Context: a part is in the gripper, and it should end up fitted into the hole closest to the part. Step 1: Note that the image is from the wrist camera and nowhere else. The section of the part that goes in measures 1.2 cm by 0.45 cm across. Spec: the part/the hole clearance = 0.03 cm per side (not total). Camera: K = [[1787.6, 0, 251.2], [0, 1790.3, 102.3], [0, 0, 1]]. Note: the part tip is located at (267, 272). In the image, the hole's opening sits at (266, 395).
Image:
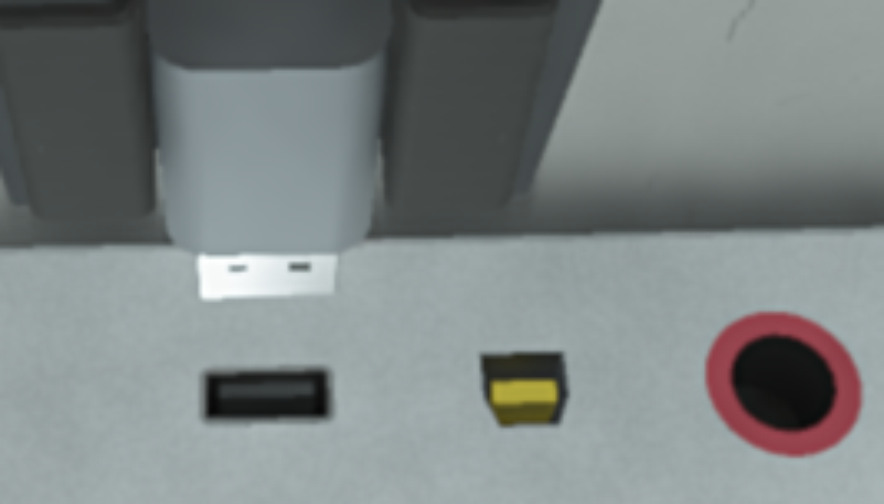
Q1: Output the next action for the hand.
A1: It's lined up and straight, so guide it straight in.
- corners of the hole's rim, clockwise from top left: (204, 373), (327, 370), (330, 417), (205, 420)
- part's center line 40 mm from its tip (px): (269, 18)
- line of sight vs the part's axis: 26°
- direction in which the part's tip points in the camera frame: [0.01, 0.52, 0.85]
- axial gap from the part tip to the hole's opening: 28.0 mm
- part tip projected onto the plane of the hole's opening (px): (266, 393)
